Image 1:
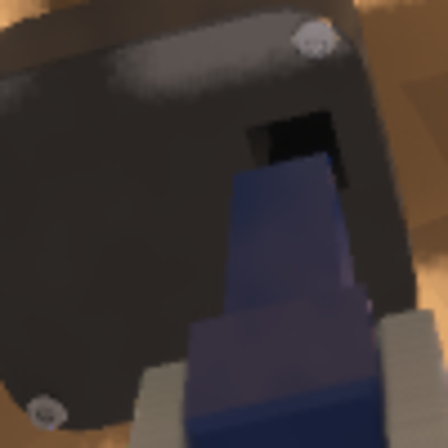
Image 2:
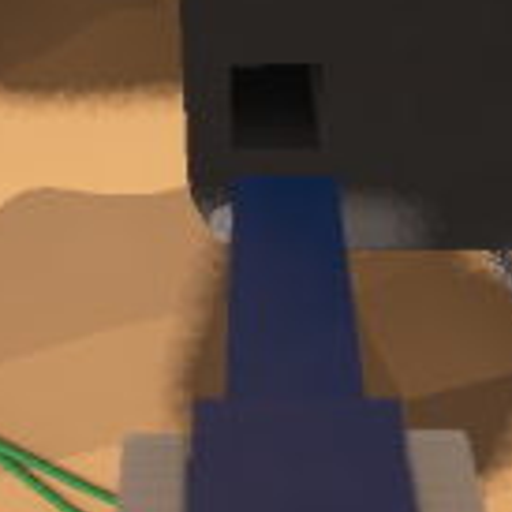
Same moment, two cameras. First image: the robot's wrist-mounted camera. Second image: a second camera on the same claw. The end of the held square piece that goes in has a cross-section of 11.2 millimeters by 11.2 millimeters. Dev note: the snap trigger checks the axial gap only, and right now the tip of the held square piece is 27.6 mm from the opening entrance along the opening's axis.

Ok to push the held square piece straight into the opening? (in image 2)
No. Shift the held square piece 0.5 mm right and 3.4 mm toward the camera. Then slide it straight in.

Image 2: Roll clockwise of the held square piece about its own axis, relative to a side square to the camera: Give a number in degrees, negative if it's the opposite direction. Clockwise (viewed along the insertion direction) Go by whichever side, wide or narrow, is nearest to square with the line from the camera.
+3

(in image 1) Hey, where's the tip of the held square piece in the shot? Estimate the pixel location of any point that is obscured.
(291, 207)

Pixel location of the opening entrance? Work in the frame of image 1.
(297, 158)

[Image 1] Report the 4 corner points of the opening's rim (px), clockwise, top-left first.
(244, 128), (329, 108), (349, 188), (266, 207)

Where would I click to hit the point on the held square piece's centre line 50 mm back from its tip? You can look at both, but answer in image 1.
(299, 399)

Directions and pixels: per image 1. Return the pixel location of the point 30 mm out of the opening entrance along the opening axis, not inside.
(296, 241)

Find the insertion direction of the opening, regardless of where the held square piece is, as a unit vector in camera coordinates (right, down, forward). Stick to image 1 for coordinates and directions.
[0.00, -0.42, 0.91]

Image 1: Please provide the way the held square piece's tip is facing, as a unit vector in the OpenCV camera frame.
[-0.02, -0.41, 0.91]

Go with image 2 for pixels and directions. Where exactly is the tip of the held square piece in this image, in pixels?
(284, 222)

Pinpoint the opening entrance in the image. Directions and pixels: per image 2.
(276, 107)

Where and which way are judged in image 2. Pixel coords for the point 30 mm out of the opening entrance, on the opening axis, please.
(287, 203)

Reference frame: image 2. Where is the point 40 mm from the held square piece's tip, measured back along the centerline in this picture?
(293, 433)

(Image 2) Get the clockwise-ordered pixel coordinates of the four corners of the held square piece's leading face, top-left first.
(232, 176), (337, 176), (334, 267), (234, 267)

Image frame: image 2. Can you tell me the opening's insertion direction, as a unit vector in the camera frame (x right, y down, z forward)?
[0.00, -0.64, 0.76]

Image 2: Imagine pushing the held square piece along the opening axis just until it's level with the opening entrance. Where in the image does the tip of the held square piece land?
(275, 131)

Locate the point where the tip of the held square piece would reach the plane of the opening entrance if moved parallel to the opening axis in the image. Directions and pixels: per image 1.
(292, 135)

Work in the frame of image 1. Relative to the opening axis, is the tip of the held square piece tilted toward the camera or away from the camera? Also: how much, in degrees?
Away, 1°

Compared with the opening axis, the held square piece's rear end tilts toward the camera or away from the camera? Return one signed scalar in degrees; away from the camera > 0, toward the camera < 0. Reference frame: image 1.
-1

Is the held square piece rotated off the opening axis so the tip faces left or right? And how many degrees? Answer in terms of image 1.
Left, 1°
